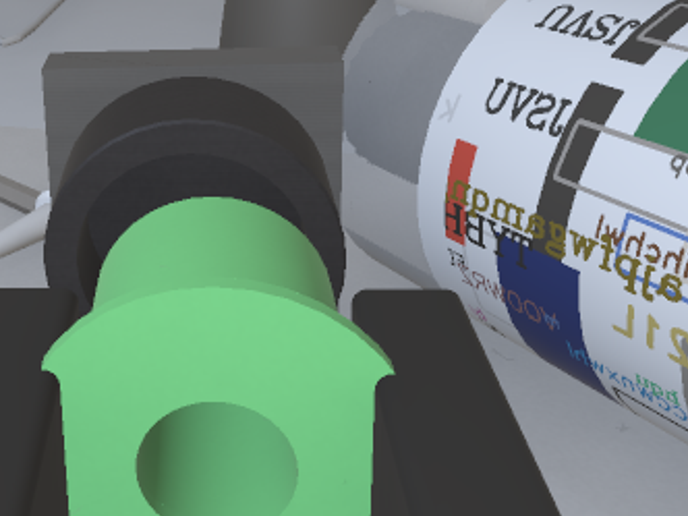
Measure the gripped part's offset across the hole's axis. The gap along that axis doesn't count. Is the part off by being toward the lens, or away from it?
Away from the lens, 1.2 mm.
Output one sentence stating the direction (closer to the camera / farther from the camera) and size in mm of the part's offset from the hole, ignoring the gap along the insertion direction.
The part is 1.2 mm farther from the camera.
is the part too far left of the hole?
no
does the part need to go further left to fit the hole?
yes
